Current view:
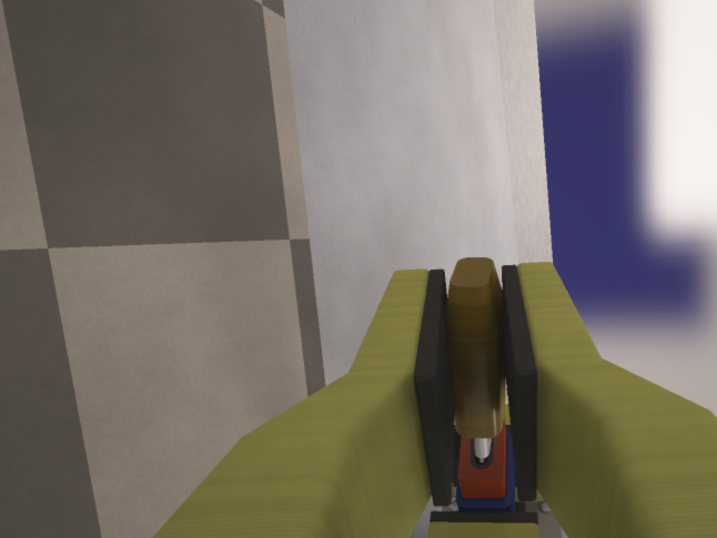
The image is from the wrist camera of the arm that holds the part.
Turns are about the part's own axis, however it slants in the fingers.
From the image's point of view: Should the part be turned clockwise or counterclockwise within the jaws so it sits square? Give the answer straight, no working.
counterclockwise
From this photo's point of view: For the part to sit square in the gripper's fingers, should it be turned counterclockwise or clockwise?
counterclockwise
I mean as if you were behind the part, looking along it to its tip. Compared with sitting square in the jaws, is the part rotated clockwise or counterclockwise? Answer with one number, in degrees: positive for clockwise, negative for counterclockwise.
8.6
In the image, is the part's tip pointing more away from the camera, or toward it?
away
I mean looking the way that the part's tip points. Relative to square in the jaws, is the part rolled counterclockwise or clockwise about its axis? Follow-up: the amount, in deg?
clockwise, 8.6°
